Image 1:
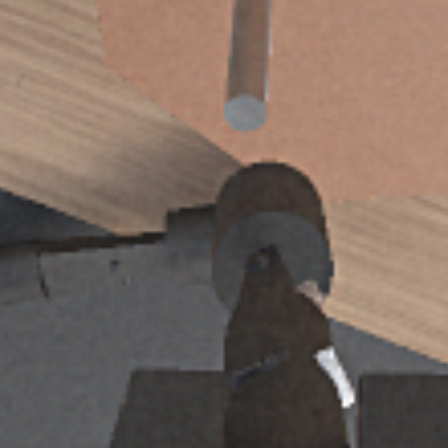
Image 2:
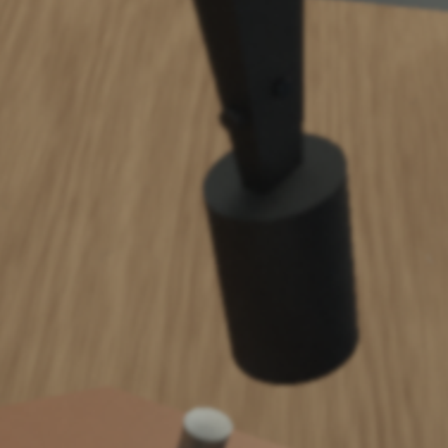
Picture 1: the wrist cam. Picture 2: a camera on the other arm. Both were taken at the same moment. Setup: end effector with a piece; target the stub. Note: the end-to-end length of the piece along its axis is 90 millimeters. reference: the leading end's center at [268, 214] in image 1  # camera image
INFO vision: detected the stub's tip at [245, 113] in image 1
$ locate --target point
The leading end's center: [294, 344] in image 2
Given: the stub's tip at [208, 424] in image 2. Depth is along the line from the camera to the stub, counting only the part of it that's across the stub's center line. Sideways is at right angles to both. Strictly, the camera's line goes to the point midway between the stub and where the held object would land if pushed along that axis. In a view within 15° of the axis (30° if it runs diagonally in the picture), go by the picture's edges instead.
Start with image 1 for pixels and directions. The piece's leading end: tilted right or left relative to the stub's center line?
left

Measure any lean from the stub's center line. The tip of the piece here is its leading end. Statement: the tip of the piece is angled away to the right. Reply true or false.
false

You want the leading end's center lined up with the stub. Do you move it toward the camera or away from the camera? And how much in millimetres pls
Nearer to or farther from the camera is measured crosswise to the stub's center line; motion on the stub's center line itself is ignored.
toward, 8.9 mm

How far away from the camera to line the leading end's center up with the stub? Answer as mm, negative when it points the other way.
-8.9
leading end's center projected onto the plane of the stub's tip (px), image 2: [275, 396]
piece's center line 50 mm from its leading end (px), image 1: [280, 362]
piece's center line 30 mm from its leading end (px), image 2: [263, 100]
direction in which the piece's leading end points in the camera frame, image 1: [-0.05, -0.07, 1.00]
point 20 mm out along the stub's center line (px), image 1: [239, 214]

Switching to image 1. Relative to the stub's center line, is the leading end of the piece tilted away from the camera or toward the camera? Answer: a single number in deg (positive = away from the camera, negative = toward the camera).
20

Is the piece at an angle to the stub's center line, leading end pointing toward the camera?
no
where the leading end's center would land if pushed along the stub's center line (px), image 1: [269, 177]

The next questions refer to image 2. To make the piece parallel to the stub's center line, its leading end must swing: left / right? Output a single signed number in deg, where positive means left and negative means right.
18

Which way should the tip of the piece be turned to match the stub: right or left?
Left

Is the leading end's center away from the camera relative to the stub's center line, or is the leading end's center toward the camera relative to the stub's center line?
away
